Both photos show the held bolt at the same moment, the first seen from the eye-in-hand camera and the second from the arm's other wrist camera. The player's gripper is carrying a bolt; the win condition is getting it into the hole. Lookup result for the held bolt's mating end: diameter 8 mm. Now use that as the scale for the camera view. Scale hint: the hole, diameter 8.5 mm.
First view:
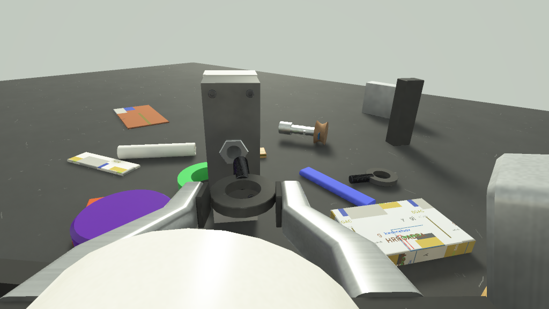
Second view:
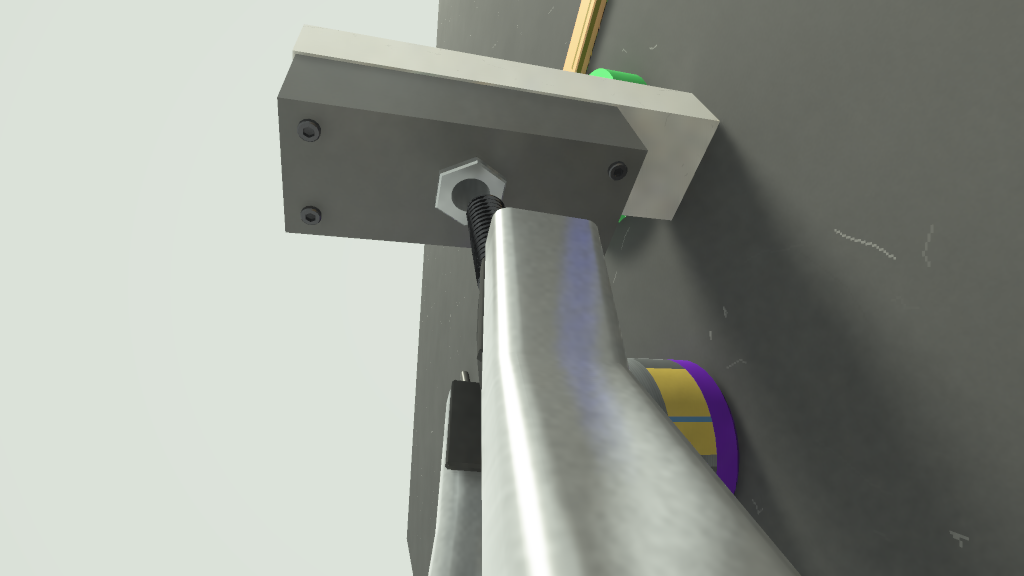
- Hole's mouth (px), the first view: [233, 152]
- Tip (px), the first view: [240, 162]
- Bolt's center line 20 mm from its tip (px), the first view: [242, 180]
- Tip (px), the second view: [485, 210]
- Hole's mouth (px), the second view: [470, 195]
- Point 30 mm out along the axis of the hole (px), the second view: [486, 286]
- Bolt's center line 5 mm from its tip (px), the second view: [488, 224]
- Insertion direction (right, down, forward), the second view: [-0.15, -0.66, 0.73]
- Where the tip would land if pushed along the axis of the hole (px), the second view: [479, 183]
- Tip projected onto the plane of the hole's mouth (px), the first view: [239, 154]
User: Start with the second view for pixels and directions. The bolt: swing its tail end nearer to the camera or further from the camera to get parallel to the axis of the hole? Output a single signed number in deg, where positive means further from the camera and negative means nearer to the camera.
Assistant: 0
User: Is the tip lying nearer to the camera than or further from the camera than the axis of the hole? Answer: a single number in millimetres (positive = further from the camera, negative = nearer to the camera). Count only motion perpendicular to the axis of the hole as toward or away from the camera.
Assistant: -2.6
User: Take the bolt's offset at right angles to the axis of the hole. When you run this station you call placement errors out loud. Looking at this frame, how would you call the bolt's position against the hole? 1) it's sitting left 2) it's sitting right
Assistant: 2
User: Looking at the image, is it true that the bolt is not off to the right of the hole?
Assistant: No
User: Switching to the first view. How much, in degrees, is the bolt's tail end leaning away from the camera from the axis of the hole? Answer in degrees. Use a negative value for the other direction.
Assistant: 0
